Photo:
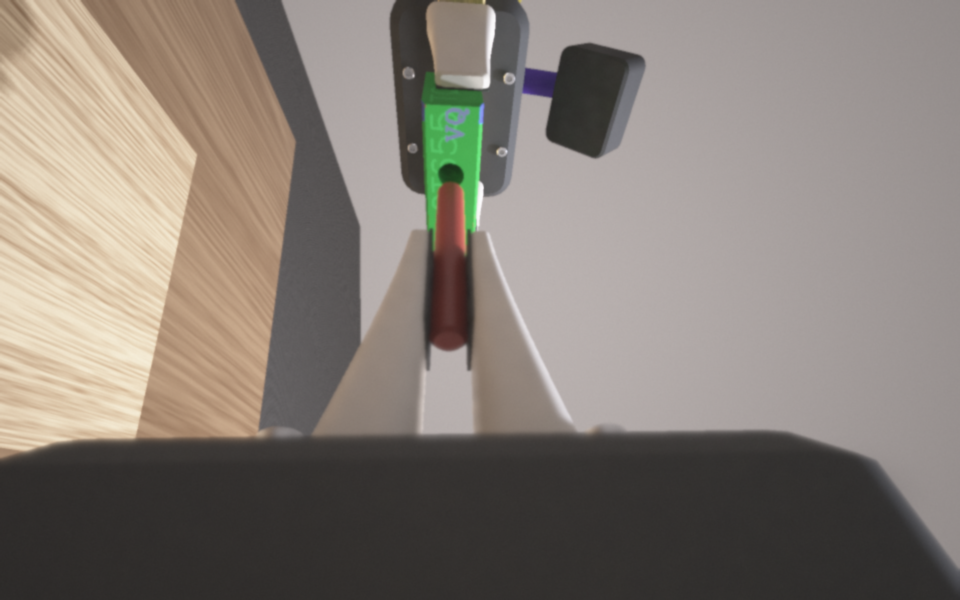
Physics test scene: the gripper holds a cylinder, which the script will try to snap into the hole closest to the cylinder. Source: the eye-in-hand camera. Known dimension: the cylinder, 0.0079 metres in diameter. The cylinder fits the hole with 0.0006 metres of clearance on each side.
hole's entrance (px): (450, 175)
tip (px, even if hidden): (450, 192)
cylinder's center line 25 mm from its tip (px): (449, 241)
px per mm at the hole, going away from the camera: 2.7
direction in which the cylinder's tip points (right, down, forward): [-0.05, -0.70, 0.71]
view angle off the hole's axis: 27°
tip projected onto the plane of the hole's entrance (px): (450, 166)
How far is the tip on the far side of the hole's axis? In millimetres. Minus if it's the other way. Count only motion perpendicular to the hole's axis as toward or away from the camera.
-3
